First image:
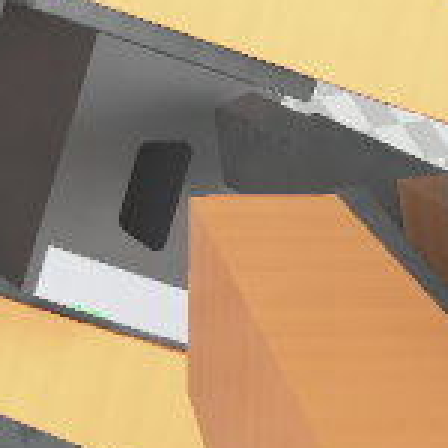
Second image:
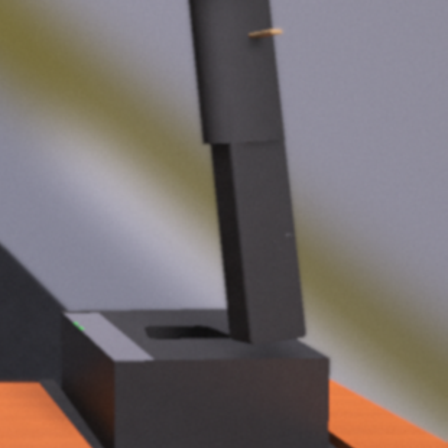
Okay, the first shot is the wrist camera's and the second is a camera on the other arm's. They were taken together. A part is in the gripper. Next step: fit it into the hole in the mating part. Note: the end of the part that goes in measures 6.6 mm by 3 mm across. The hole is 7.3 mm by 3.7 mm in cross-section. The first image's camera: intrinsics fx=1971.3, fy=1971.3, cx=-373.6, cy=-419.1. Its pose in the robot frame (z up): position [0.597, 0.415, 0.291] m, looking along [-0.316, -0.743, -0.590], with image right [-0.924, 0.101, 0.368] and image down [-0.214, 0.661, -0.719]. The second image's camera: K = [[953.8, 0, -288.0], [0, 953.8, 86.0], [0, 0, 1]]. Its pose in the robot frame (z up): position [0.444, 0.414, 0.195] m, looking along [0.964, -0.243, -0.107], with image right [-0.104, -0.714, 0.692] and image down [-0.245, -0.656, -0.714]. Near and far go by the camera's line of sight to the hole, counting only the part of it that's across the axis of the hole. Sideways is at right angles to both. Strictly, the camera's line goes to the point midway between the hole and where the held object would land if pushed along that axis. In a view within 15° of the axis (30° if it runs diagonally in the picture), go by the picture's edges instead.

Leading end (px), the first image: (239, 143)
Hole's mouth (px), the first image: (154, 191)
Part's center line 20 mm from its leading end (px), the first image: (343, 200)
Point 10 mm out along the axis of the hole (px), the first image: (223, 227)
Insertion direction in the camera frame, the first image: [-0.16, 0.09, 0.98]
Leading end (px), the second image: (265, 338)
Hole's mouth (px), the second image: (184, 332)
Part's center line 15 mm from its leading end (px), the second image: (246, 160)
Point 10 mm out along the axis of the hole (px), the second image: (184, 221)
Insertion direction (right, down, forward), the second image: [0.03, 1.00, 0.07]
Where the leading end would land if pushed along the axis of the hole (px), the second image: (265, 348)
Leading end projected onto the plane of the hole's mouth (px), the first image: (234, 141)
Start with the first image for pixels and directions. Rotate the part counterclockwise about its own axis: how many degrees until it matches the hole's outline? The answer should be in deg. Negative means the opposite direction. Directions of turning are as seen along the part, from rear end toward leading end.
-24
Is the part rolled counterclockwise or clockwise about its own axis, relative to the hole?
Counterclockwise
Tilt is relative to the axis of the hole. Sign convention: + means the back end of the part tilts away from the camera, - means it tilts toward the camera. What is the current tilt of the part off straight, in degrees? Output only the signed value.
-10
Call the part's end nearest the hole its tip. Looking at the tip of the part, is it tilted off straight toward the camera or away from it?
Away
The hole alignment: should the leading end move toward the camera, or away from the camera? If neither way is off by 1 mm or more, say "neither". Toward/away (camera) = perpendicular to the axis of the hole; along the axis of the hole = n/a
Toward
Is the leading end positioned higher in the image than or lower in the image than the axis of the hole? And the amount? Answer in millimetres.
5.2 mm higher
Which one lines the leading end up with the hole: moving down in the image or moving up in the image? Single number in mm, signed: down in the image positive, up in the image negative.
+5.2
